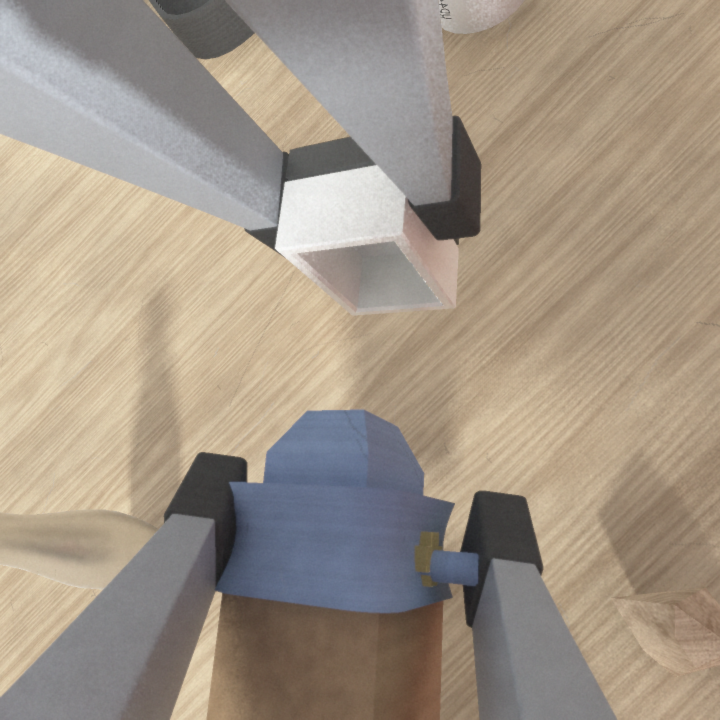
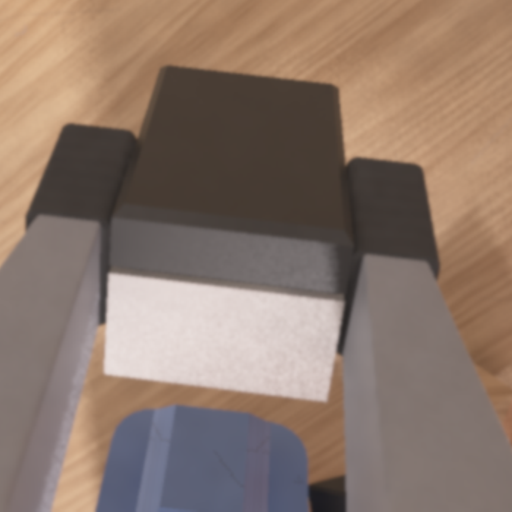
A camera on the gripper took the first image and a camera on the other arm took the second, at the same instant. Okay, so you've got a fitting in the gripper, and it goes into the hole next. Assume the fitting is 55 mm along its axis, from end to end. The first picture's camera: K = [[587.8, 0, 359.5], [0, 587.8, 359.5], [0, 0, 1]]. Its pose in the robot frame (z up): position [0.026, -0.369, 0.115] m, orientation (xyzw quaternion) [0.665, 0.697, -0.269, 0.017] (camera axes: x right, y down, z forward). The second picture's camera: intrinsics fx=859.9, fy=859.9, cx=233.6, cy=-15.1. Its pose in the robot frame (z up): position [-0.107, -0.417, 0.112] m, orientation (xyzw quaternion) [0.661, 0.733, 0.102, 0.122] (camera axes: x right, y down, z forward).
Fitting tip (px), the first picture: (354, 418)
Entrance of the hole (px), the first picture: (372, 281)
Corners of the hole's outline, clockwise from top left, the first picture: (295, 255), (392, 243), (440, 305), (357, 311)
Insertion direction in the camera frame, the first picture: [0.09, -0.96, 0.28]
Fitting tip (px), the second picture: (207, 457)
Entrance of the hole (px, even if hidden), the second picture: (226, 285)
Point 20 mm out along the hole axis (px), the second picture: (214, 394)
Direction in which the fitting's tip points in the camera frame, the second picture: [0.07, -0.92, -0.39]
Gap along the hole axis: 3.00 cm
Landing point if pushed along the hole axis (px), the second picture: (224, 297)
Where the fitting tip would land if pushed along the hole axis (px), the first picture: (368, 277)
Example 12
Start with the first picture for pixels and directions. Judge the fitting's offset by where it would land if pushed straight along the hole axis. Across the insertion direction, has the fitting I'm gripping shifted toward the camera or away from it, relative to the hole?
It has shifted toward the camera.
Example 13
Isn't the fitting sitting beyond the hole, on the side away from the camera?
No
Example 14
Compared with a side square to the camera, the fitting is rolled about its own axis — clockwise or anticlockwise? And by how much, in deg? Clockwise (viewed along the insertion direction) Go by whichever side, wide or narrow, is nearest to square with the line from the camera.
Anticlockwise, 25°
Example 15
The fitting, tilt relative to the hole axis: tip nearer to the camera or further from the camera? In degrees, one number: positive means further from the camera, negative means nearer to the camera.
-1
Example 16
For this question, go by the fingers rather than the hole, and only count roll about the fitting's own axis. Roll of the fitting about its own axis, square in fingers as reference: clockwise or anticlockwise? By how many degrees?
Anticlockwise, 25°
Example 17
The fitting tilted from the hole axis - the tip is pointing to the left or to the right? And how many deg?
Left, 1°
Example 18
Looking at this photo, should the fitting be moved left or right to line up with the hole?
It should be moved right.
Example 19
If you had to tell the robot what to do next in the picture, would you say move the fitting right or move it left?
I'd say move it right.
